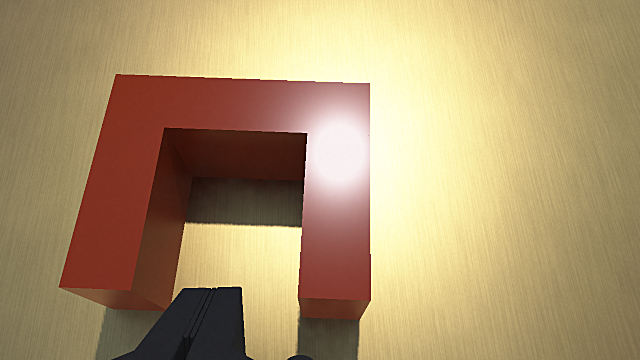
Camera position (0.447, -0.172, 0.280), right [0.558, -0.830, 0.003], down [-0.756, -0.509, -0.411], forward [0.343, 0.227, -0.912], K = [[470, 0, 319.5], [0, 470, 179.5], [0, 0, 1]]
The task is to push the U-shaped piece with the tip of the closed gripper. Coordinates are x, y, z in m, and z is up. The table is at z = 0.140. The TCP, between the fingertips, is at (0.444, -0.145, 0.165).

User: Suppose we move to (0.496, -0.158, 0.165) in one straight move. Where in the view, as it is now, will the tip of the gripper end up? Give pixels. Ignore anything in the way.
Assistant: (376, 191)

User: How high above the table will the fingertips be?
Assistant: 0.025 m

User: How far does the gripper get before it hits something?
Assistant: About 0.016 m
